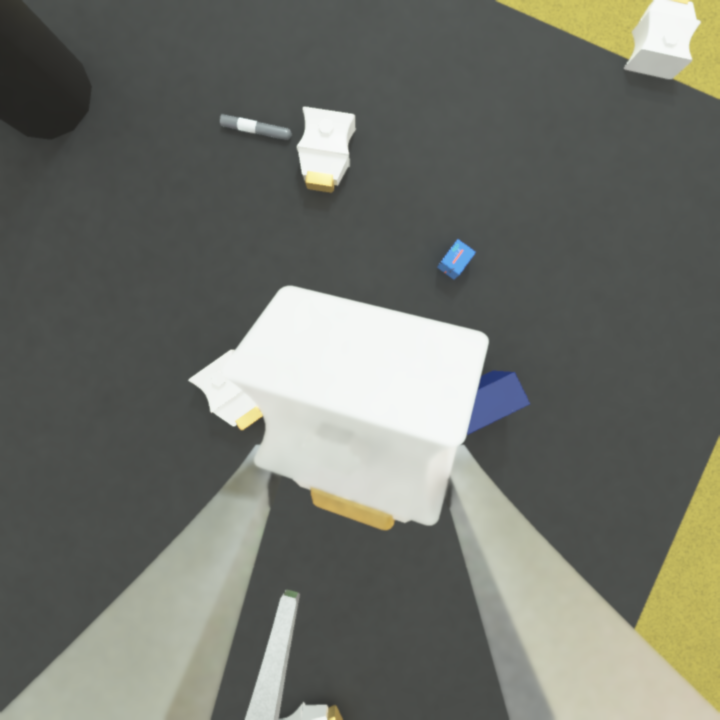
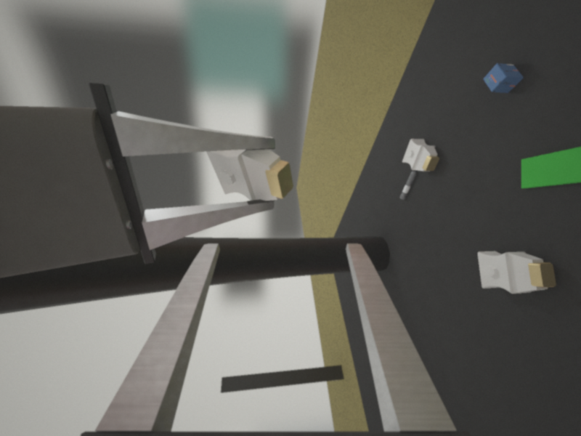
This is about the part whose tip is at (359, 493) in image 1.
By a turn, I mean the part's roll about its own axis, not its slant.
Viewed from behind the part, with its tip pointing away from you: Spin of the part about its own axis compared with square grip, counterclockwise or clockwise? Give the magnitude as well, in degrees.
Clockwise, 20°
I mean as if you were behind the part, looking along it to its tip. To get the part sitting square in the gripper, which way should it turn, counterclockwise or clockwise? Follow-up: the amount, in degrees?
Counterclockwise, 20°
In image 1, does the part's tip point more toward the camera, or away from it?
Away
